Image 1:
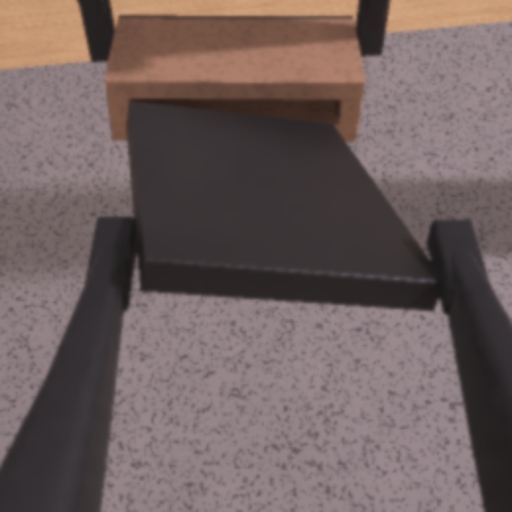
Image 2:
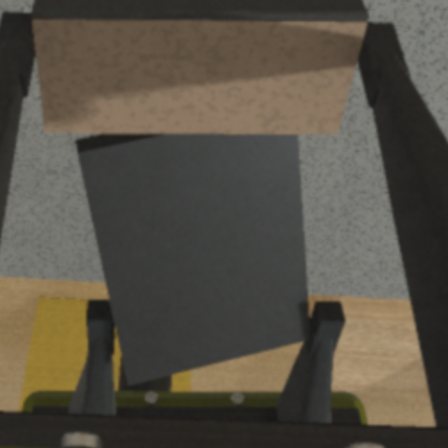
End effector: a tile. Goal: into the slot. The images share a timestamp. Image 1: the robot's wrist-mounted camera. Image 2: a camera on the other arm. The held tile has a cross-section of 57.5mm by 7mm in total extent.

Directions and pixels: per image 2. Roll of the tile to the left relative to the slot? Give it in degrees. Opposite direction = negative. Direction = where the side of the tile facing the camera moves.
-11
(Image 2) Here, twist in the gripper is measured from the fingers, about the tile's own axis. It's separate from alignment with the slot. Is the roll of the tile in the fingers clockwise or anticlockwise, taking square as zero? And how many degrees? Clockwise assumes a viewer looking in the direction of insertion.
clockwise, 10°
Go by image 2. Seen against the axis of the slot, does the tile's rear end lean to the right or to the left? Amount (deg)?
right, 10°
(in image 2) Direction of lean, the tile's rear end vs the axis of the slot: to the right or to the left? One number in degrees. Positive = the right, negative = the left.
10
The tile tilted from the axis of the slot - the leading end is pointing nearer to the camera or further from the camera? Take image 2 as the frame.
further
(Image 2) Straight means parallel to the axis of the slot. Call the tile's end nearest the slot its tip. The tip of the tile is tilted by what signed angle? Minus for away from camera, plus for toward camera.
-14°
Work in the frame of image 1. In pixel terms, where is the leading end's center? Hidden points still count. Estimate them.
(231, 124)
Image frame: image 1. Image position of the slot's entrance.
(233, 112)
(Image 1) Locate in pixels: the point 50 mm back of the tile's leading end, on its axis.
(264, 206)
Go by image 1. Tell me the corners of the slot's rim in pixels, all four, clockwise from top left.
(128, 99), (340, 100), (337, 125), (130, 124)
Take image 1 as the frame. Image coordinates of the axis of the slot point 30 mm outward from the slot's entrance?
(232, 181)
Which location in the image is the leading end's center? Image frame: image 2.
(185, 122)
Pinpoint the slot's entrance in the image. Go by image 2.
(188, 105)
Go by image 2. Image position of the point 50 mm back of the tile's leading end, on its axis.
(206, 271)
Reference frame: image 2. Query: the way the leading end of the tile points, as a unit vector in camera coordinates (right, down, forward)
[-0.15, -0.90, -0.41]
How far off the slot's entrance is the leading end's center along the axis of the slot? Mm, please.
6 mm
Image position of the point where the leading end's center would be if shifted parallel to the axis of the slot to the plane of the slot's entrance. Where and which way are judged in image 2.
(186, 106)
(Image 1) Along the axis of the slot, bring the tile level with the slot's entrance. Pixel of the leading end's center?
(231, 112)
